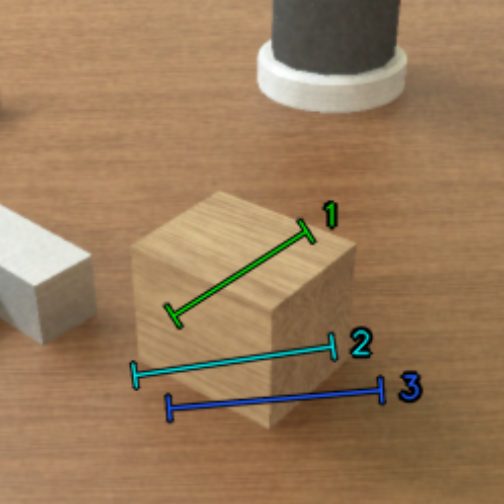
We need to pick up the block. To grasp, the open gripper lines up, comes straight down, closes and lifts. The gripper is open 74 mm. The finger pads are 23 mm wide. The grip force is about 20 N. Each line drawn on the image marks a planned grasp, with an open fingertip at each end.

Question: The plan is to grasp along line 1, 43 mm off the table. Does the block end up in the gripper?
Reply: Yes
